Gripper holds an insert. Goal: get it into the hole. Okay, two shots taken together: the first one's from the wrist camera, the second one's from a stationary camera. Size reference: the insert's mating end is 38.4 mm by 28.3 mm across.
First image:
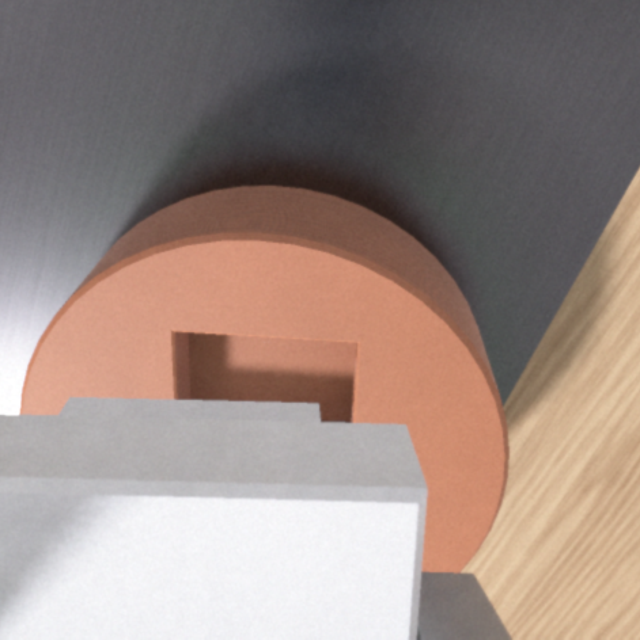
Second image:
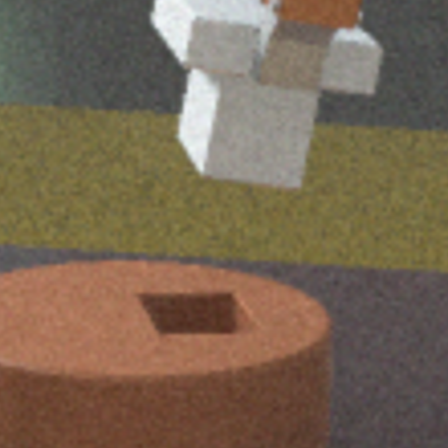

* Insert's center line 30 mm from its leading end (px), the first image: (165, 614)
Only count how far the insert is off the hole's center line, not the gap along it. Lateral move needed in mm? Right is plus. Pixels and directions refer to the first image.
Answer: 8.6 mm
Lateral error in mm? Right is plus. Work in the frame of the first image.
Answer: -8.6 mm
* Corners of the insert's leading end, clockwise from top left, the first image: (80, 400), (310, 406), (305, 552), (85, 546)
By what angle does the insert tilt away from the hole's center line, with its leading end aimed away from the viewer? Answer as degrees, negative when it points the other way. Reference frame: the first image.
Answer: 9.7
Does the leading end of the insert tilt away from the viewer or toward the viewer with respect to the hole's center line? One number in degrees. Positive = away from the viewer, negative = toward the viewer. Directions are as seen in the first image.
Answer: 9.7
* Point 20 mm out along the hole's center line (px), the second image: (201, 242)
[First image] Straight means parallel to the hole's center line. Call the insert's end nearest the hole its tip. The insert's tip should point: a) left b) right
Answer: b
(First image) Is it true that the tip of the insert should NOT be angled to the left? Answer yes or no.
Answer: yes
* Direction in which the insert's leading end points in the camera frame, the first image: [0.01, -0.22, 0.98]
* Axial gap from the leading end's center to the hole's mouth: 0.0405 m
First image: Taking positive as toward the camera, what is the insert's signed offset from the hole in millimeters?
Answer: +9.4 mm
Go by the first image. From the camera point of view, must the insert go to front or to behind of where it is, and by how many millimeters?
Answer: To behind, 9.4 mm
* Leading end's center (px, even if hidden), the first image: (195, 478)
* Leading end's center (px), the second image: (236, 165)
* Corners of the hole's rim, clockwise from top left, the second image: (138, 294), (234, 291), (263, 331), (161, 334)
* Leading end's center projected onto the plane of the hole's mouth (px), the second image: (232, 304)
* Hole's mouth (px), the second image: (199, 312)
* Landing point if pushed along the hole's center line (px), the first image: (234, 350)
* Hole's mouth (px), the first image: (264, 396)
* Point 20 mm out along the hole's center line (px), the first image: (252, 455)
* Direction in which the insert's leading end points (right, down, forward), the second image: [-0.19, 0.98, 0.10]
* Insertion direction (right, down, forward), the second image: [-0.03, 1.00, 0.05]
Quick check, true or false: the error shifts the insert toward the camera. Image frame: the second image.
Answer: False
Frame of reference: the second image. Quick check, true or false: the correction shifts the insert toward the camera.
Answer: True
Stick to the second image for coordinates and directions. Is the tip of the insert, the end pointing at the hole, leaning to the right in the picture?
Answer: No
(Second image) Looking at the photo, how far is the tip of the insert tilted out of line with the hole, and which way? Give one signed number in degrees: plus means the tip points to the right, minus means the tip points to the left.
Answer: -9.6°
